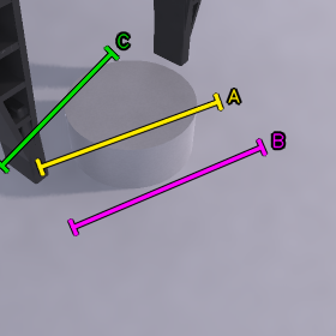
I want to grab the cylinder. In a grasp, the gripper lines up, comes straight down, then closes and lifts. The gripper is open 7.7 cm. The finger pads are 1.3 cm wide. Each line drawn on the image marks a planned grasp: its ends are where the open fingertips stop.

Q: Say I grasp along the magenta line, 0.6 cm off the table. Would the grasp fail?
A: Yes.
